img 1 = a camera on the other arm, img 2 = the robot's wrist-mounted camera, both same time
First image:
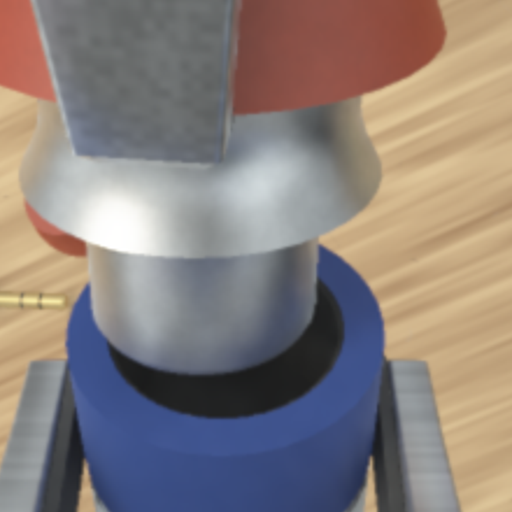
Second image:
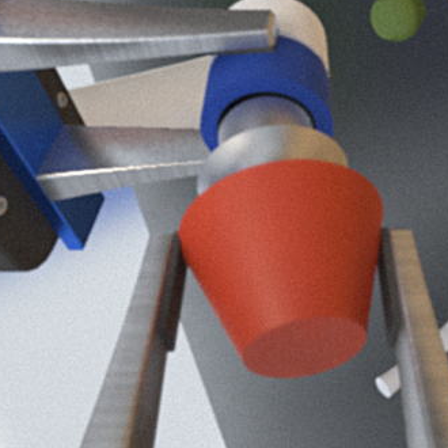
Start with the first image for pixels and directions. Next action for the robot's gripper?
Tilt the held insert's rear end 8.8° closer to the camera, pivoting on its tip. Shift the held insert 2.1 mm right. Then guide it straight in.
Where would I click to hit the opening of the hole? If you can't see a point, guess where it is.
x=225, y=324
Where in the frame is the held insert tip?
x=204, y=306
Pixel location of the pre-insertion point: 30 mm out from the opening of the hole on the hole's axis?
x=218, y=69
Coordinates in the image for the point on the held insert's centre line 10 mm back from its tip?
x=203, y=221
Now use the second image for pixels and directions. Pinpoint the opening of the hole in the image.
x=266, y=130
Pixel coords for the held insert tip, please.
x=265, y=131
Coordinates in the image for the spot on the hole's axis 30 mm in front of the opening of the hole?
x=262, y=229
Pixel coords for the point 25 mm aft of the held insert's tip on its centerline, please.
x=279, y=212
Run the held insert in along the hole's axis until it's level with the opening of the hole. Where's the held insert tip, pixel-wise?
x=265, y=124
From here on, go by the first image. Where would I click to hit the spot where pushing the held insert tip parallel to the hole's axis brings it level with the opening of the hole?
x=205, y=324
